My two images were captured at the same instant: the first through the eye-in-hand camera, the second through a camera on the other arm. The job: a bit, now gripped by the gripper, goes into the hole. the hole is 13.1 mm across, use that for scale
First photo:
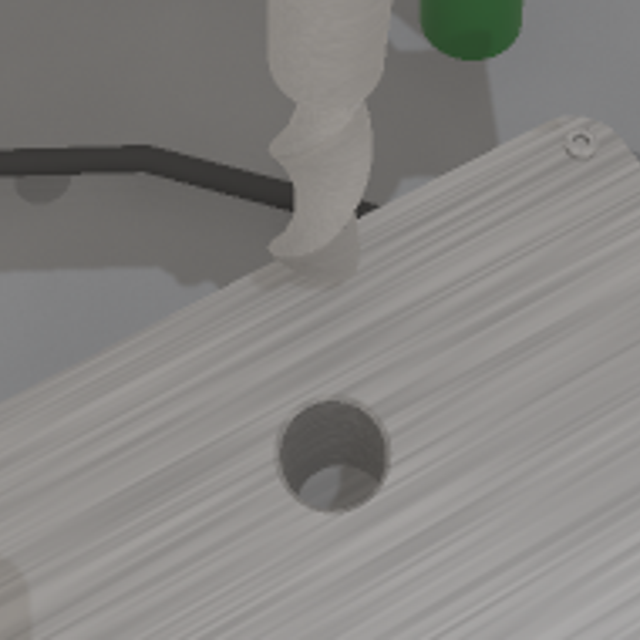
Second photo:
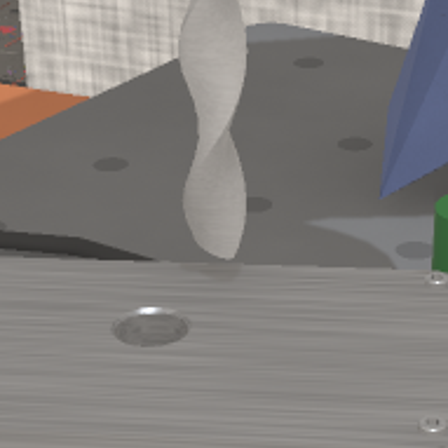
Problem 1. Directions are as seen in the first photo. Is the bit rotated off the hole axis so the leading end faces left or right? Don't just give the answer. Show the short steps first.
Leading end at (313,257)
50 mm back along its center line: (325,75)
If it were straight, that would be at (283,42)
The difference has a component of 36.1 px right
At about 9.59 px/mm, that's 36.1 / 9.59 = 3.8 mm
Its top leans asin(3.8 / 50) = 4° that way, so its leading end points left
So: Left

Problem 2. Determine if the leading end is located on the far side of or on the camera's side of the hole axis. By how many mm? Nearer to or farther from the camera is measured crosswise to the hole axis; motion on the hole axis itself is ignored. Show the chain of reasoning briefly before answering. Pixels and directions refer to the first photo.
The first photo: leading end at (313,257), hole at (332,452)
The second photo: leading end at (214,244), hole at (151,326)
Let g be the gap along the axis, d the offset away from the first photo's camera, and s the offset to the right in the first photo
s ≈ 1.1 mm
In the first photo it looks 23.3 mm out along the axis: 0.33 g + 0.94 d - 0.01 s = 23.3
In the second photo it looks 14.5 mm out along the axis: 0.88 g + 0.41 d - 0.25 s = 14.5
Solving: g = 6.3 mm, d = 22.6 mm
So: 22.6 mm to the far side

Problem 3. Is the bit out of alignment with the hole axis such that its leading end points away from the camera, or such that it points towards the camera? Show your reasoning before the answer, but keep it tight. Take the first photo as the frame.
If it were straight, the bit would be seen about 26° from end-on
It's seen about 21° from end-on
Its top leans 26 - 21 = 5° towards the camera, so its leading end points away from the camera
So: Away
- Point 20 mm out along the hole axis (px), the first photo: (323,388)
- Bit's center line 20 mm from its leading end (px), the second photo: (213,147)
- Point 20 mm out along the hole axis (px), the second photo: (144,223)
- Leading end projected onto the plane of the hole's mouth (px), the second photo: (216,275)
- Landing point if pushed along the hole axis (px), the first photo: (316,279)
